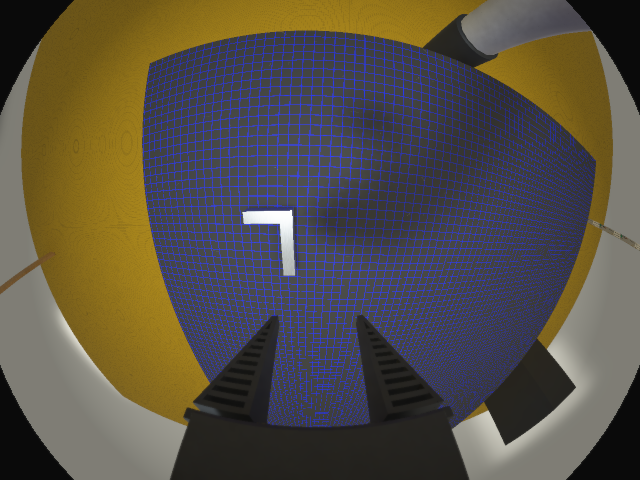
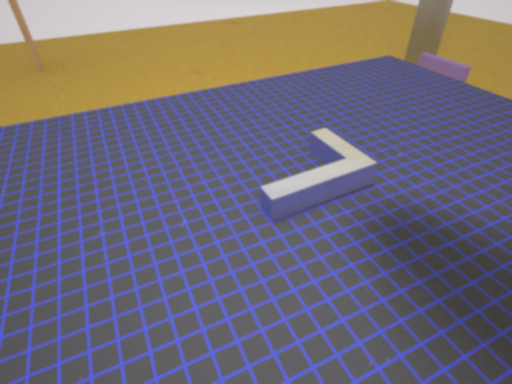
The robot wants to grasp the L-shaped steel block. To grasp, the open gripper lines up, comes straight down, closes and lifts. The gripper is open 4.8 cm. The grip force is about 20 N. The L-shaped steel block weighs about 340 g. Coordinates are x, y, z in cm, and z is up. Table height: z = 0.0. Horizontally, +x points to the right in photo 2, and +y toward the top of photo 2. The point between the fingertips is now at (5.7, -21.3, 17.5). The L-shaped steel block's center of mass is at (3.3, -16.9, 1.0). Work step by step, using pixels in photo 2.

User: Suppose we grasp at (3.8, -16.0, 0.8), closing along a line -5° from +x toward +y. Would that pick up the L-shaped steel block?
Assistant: Open fingertips: (299, 166) and (360, 168)
Their height above the table: 0.8 cm
Way in: a finger hits the L-shaped steel block at (367, 159).
Answer: No.
